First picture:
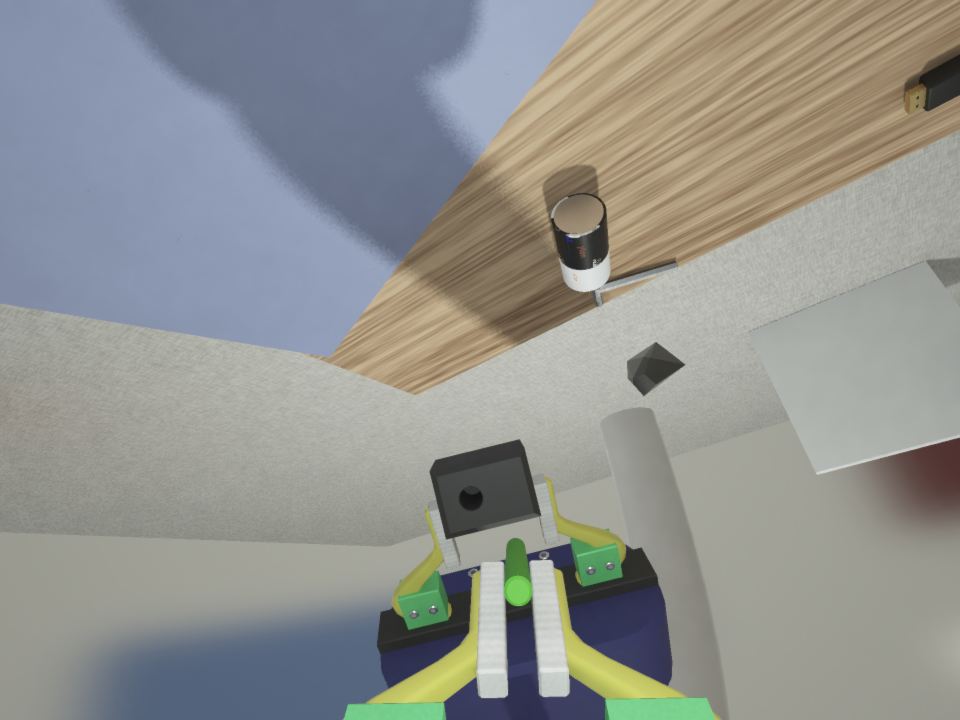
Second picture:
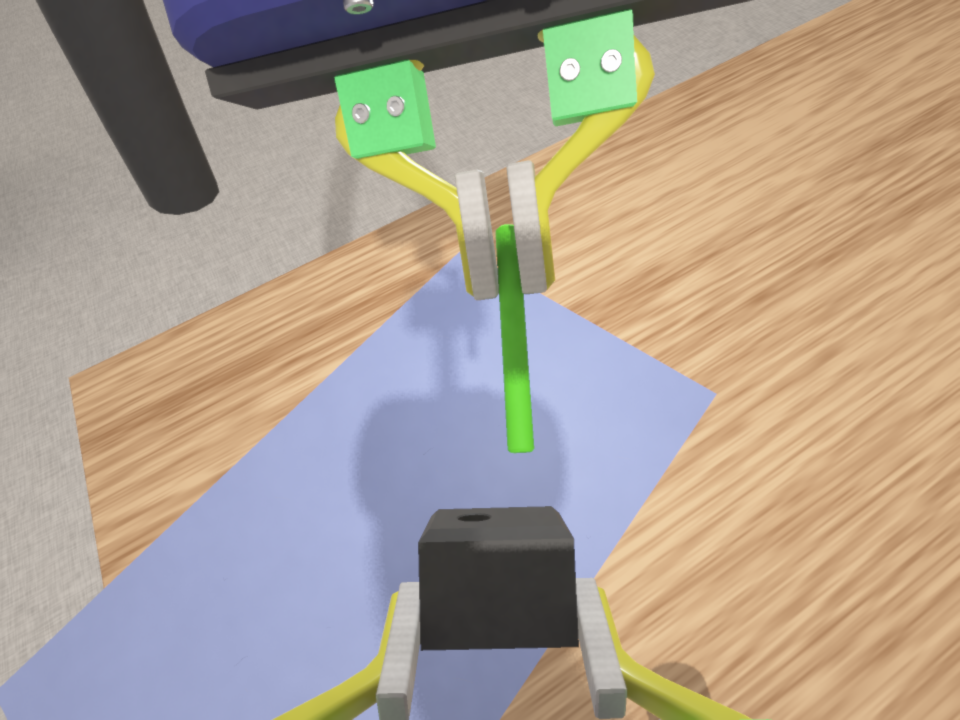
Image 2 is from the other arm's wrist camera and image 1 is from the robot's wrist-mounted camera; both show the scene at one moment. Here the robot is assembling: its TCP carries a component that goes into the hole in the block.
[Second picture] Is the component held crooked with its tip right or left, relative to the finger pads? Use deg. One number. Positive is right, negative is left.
0
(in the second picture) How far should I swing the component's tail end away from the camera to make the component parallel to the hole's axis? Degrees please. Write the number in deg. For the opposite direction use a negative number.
-10
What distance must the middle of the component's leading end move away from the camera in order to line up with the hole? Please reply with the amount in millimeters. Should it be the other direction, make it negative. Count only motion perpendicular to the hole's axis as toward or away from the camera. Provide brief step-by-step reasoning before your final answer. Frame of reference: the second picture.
The second picture: tip at (521,452), hole at (474,517)
The first picture: tip at (515,547), hole at (470,498)
Let g be the gap along the axis, d the offset away from the second picture's camera, and s the offset to the right in the second picture
s ≈ 11.6 mm
In the second picture it looks 13.5 mm out along the axis: 0.97 g + 0.23 d - 0.01 s = 13.5
In the first picture it looks 13.7 mm out along the axis: 0.24 g - 0.92 d - 0.3 s = 13.7
Solving: g = 17.4 mm, d = -14.1 mm
=> 14.1
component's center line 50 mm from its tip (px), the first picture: (517,585)
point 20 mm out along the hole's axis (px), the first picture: (469,514)
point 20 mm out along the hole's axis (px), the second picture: (471,436)
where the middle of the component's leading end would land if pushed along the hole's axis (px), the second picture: (524,531)
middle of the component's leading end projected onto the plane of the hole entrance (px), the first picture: (512,530)
